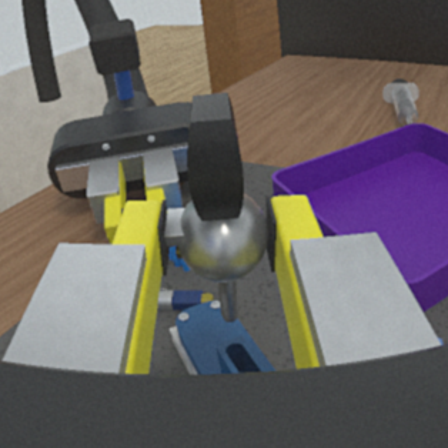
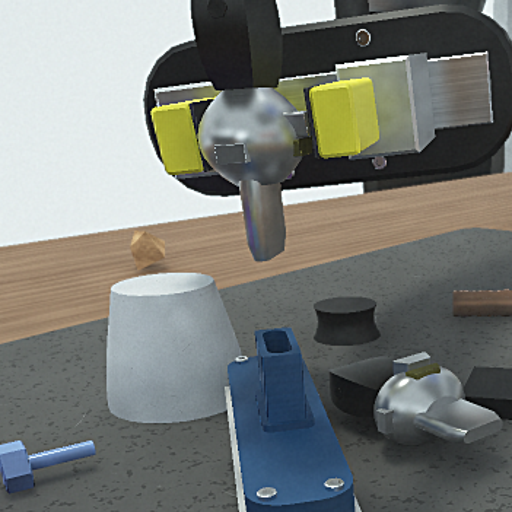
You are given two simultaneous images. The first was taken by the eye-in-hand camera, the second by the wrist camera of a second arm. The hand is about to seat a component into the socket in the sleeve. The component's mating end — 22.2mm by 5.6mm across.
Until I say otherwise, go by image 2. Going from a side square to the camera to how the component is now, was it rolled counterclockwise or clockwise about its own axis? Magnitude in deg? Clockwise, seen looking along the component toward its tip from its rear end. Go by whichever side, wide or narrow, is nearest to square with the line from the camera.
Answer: clockwise, 19°
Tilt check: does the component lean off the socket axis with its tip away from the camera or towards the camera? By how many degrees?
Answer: towards, 1°
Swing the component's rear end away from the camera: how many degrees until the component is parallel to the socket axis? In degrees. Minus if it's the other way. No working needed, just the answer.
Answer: -1
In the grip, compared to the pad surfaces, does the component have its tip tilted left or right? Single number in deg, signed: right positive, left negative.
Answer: -3
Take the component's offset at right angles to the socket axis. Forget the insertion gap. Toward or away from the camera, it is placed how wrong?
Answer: Too much toward the camera
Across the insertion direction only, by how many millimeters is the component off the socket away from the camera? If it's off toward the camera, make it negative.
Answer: -7.0 mm
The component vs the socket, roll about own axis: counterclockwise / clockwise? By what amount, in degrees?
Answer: clockwise, 23°
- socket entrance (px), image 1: [245, 364]
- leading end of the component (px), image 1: [229, 304]
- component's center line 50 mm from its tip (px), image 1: [217, 177]
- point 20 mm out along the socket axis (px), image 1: [240, 330]
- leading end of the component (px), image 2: [269, 255]
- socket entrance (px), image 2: [276, 341]
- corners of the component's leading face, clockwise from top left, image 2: [252, 261], [271, 250], [286, 249], [268, 261]
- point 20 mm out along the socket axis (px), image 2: [270, 275]
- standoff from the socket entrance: 27.0 mm
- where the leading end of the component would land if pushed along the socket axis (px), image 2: [279, 348]
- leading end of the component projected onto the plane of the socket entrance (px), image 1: [236, 352]
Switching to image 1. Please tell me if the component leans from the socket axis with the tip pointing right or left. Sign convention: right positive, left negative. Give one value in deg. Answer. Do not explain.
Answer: -2
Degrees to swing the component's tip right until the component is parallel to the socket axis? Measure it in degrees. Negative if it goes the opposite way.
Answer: +2
